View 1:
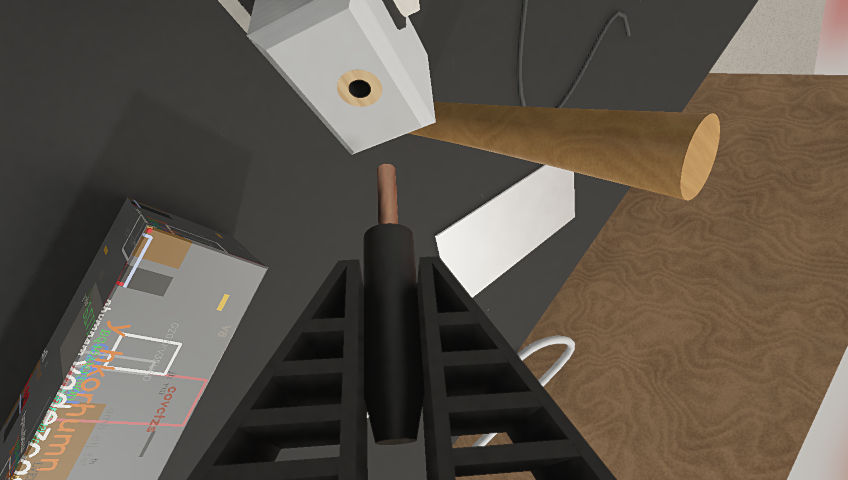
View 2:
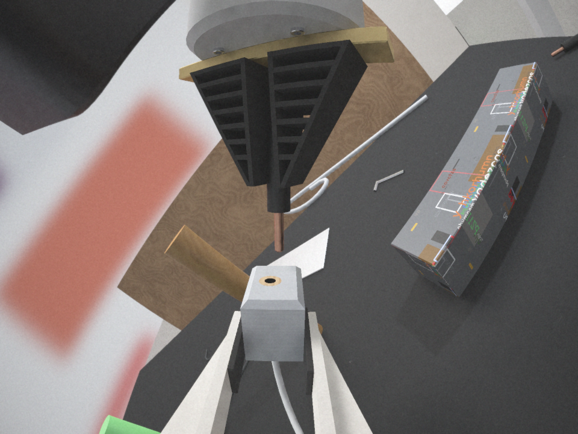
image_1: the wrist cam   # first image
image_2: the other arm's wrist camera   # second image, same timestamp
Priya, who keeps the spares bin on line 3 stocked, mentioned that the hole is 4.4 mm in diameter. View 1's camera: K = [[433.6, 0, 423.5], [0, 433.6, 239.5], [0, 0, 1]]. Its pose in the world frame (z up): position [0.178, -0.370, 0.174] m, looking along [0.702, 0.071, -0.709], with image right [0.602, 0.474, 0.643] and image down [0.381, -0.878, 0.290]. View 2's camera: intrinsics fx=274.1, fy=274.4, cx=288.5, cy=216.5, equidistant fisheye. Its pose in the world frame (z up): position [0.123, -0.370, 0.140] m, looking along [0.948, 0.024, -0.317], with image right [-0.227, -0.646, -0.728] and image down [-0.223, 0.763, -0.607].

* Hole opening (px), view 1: (359, 88)
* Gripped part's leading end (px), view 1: (386, 167)
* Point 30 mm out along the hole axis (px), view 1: (358, 214)
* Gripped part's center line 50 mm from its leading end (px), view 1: (394, 406)
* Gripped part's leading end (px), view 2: (279, 251)
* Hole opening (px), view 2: (270, 280)
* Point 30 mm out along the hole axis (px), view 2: (268, 204)
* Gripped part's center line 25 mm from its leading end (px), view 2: (278, 193)
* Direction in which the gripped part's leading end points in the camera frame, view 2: [0.00, 0.97, 0.23]
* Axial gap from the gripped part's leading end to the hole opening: 6 mm
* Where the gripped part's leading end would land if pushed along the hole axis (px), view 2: (279, 264)
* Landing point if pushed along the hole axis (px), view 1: (385, 146)

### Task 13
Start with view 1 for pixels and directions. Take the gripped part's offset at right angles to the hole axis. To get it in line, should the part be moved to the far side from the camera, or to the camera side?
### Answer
To the camera side, 16 mm.

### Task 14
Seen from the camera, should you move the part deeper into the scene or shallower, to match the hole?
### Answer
Shallower
